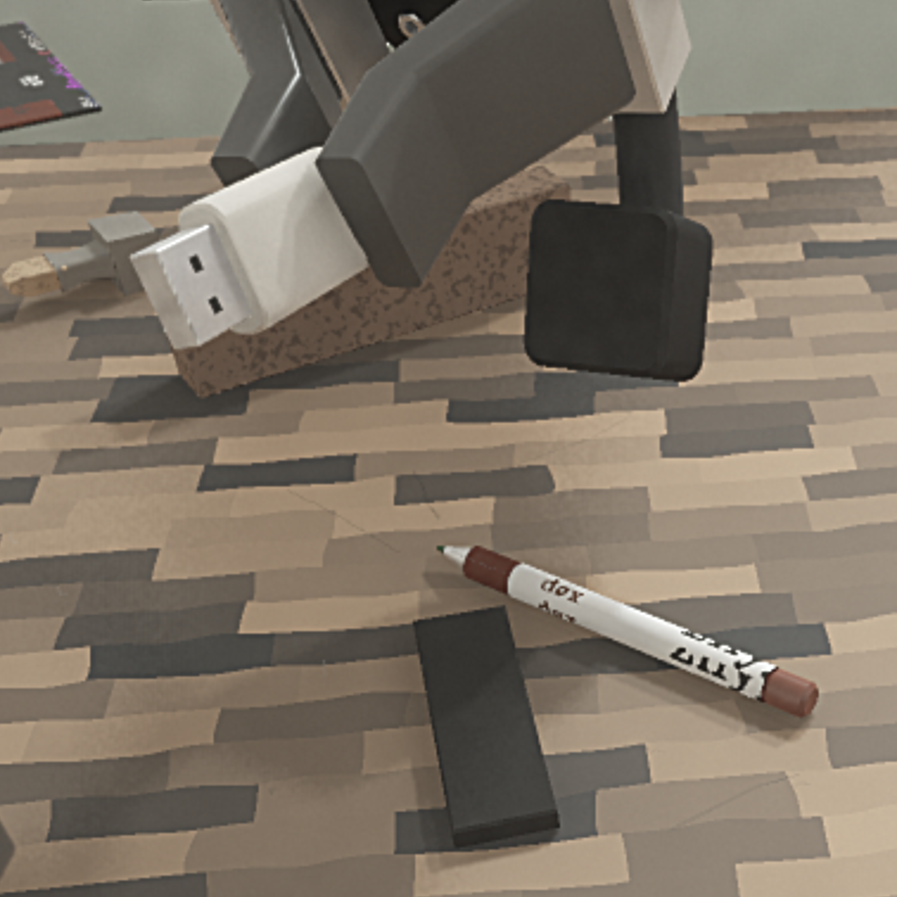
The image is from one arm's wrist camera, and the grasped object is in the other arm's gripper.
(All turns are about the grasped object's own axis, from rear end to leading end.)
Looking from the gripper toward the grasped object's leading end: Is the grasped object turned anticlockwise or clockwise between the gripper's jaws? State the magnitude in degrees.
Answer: clockwise, 11°
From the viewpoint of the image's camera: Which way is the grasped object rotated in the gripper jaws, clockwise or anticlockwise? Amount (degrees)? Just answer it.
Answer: anticlockwise, 11°
